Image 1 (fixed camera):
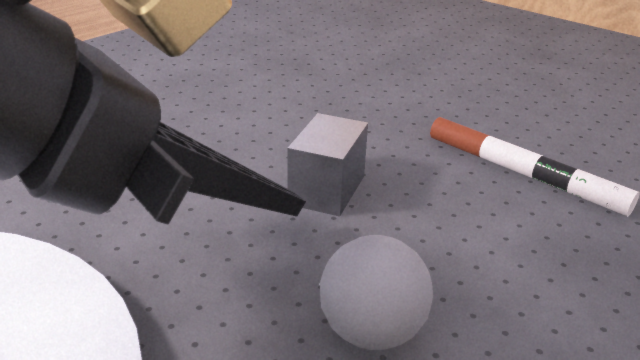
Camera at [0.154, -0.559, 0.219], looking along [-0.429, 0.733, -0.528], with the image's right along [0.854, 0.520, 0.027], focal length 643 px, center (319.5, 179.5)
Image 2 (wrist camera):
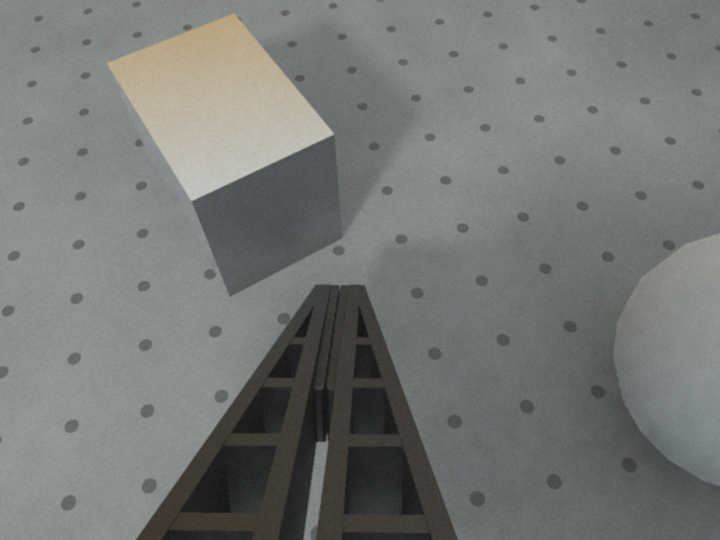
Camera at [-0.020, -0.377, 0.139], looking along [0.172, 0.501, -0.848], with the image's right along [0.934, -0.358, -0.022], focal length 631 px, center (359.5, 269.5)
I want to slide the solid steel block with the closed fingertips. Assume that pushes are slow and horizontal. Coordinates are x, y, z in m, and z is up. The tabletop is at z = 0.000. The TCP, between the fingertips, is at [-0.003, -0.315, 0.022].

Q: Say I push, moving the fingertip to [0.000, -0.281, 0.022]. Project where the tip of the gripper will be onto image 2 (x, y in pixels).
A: [304, 183]

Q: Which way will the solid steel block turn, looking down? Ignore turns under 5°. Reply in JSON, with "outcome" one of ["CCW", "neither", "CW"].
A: {"outcome": "CCW"}

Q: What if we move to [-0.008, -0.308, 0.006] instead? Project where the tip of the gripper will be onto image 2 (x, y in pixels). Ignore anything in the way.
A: [314, 321]

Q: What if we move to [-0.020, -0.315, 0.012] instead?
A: [272, 352]

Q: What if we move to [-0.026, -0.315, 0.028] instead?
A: [233, 327]
